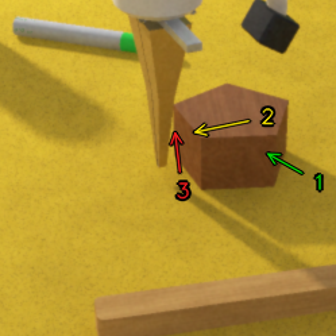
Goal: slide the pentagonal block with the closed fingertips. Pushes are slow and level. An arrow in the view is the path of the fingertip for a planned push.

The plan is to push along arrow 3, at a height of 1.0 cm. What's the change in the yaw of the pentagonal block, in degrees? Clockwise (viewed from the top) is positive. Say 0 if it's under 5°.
12
